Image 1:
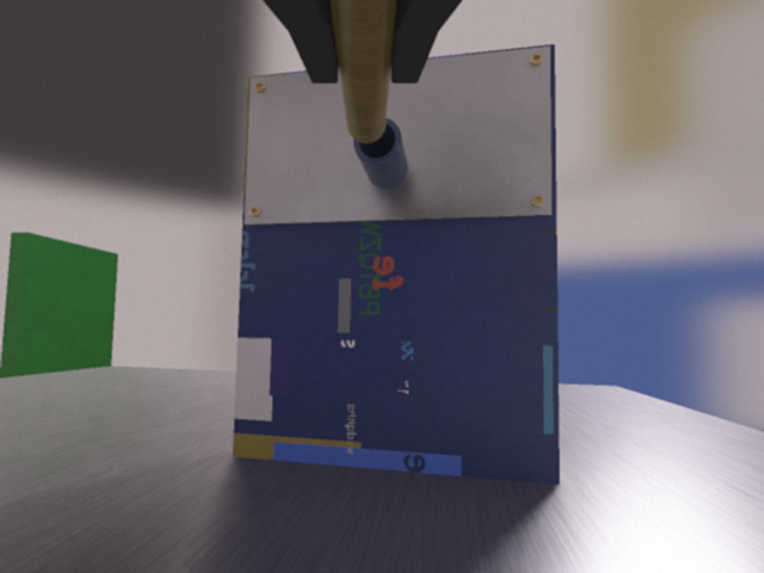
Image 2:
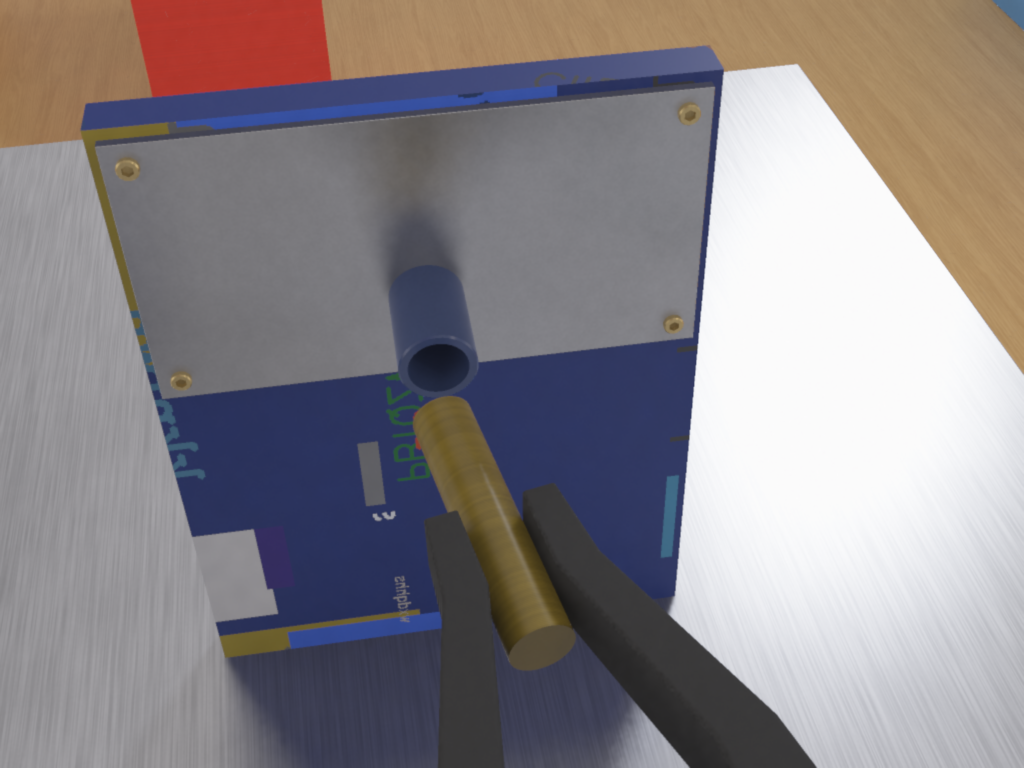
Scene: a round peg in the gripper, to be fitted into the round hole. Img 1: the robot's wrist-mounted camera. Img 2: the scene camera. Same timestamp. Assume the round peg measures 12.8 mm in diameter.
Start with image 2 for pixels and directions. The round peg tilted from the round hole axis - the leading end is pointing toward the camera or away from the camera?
toward
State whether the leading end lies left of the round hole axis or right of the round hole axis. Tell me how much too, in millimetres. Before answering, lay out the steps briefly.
Leading end at [442, 418], round hole at [438, 368]
Gap along the axis ≈ 14.6 mm
Pushed straight in, it lands at [434, 374]
Its miss has a component of 5.0 px left
Scale that way ≈ 4.58 px/mm
Offset = 5.0 / 4.58 = 1.1 mm
=> left, 1.1 mm
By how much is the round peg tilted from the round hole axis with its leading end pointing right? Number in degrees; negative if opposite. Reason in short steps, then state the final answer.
Leading end at [442, 418]
50 mm back along its center line: [522, 603]
If it were straight, that would be at [472, 602]
The difference has a component of 49.3 px right
At about 5.47 px/mm, that's 49.3 / 5.47 = 9.0 mm
Its back end leans asin(9.0 / 50) = 10° that way, so its leading end points left
=> -10
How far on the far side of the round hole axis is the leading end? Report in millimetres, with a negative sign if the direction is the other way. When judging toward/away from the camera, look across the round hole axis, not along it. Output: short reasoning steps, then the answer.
Image 2: leading end at [442, 418], round hole at [438, 368]
Image 1: leading end at [366, 123], round hole at [376, 139]
Let g be the gap along the axis, d the offset away from image 2's camera, and s the offset to the right in image 2
s ≈ -1.1 mm
In image 2 it looks 10.6 mm out along the axis: 0.65 g + 0.76 d = 10.6
In image 1 it looks 5.9 mm out along the axis: 0.47 g - 0.85 d - 0.24 s = 5.9
Solving: g = 14.6 mm, d = 1.4 mm
=> +1.4
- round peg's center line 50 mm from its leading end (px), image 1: [363, 9]
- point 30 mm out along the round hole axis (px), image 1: [359, 90]
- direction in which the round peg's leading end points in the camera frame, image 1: [0.00, 0.00, 1.00]
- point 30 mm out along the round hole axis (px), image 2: [455, 463]
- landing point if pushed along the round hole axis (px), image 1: [374, 144]
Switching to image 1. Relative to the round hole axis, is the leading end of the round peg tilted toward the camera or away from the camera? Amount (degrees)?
away, 7 degrees
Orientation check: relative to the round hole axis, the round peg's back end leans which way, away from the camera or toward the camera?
toward
